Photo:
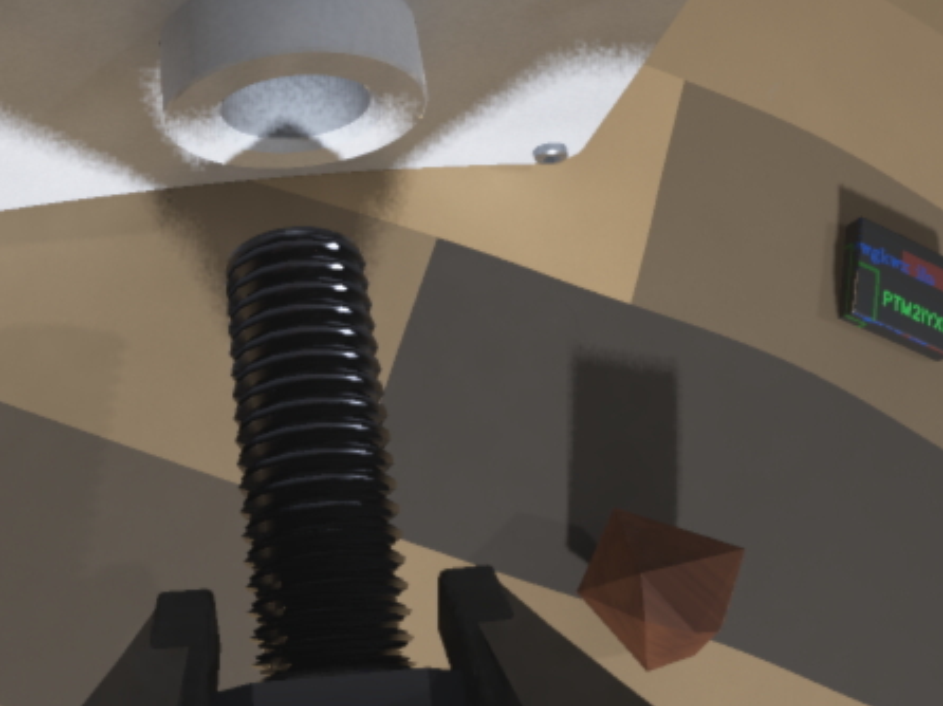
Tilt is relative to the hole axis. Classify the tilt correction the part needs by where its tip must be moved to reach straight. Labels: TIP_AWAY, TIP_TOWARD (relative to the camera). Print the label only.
TIP_TOWARD
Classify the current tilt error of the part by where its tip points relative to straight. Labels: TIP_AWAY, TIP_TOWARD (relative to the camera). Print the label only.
TIP_AWAY
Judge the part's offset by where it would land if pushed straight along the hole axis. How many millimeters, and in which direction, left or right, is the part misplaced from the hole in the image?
2.1 mm, left
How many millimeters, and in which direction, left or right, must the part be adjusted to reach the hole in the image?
2.1 mm, right
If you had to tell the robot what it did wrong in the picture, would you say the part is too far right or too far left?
I'd say it's too far left.
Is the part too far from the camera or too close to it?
Too far from the camera, by 4.2 mm.
